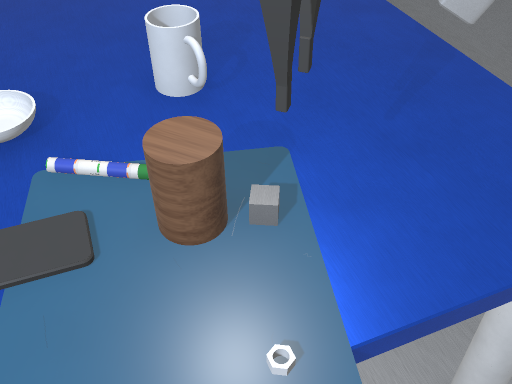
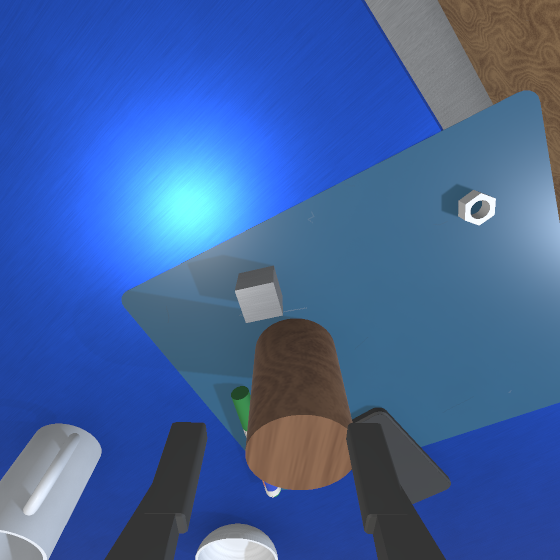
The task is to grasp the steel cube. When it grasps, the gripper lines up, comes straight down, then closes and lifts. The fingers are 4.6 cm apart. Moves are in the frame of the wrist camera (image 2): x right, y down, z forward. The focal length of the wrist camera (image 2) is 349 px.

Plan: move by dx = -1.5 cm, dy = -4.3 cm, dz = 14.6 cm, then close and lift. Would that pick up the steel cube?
Yes
